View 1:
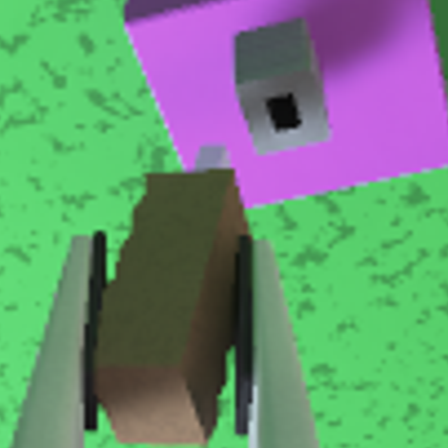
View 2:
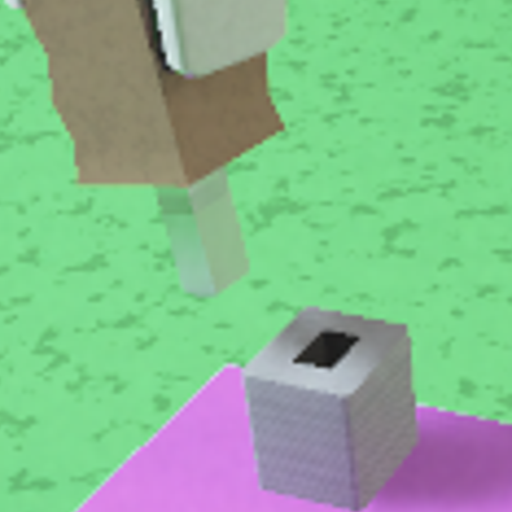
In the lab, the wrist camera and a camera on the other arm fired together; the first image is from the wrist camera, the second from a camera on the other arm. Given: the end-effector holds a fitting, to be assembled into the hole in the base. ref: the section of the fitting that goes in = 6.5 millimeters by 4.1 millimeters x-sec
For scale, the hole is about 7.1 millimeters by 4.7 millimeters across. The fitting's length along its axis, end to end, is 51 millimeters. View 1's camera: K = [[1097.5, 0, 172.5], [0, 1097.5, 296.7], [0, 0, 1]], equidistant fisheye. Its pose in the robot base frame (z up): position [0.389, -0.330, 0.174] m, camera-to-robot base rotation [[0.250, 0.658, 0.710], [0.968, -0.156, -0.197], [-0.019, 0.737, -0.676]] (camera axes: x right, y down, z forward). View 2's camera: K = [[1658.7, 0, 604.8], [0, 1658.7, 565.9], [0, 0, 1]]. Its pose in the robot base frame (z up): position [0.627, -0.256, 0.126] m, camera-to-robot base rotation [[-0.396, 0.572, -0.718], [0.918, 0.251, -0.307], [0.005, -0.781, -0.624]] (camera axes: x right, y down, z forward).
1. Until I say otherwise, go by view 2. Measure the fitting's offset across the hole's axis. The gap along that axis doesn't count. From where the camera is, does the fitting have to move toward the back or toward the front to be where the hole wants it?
front
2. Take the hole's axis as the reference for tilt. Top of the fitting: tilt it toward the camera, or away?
Toward
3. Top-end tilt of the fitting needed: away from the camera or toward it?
The top end needs tilting 9° toward the camera.
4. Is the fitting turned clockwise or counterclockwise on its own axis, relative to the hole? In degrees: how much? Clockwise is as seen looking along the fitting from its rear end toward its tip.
Hard to tell from this view: somewhere between 19° clockwise and 10° counterclockwise. A closer look or another angle would help.
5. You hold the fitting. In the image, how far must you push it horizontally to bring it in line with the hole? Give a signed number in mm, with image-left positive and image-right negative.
-10.3 mm
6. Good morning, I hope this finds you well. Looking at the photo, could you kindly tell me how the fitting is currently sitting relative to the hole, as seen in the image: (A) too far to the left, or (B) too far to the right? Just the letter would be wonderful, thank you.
A
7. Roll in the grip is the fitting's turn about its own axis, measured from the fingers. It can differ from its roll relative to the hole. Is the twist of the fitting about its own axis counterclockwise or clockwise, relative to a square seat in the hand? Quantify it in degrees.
Hard to tell from this view: somewhere between 2° counterclockwise and 31° counterclockwise. A closer look or another angle would help.
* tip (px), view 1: [217, 158]
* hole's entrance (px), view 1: [283, 113]
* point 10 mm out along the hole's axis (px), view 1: [287, 152]
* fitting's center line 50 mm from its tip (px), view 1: [148, 401]
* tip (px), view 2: [218, 283]
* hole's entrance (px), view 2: [327, 349]
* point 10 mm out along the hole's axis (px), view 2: [317, 265]
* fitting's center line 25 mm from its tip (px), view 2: [153, 44]
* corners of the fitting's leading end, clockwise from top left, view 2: [188, 294], [220, 272], [248, 273], [217, 295]
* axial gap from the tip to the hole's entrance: 6.2 mm
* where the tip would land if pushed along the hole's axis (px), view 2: [226, 335]
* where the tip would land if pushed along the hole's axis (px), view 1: [217, 133]
